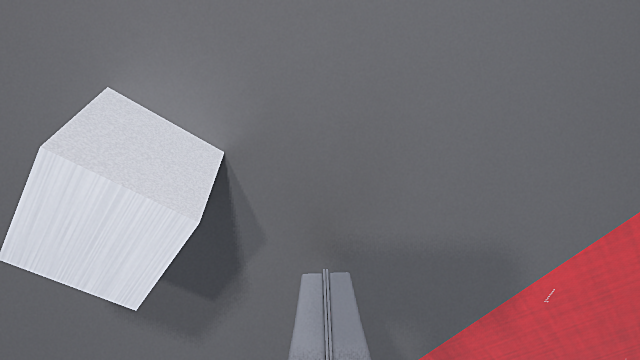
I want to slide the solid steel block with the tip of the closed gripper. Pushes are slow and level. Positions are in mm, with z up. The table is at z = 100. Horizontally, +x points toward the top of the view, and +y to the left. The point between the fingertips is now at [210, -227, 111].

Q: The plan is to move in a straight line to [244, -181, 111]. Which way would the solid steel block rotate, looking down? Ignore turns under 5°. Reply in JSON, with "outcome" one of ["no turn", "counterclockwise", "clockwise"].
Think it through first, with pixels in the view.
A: The push goes from [326, 285] to [159, 206].
In the view, it goes mostly left.
The center of mass is at [122, 200]. Projected to the push's height, it's at [128, 191].
The push's line passes through the center of mass.
Pushing left, through the center of mass, slides it with almost no turn.
Answer: {"outcome": "no turn"}

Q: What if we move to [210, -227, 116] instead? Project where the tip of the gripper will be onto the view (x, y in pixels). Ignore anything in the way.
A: [326, 297]
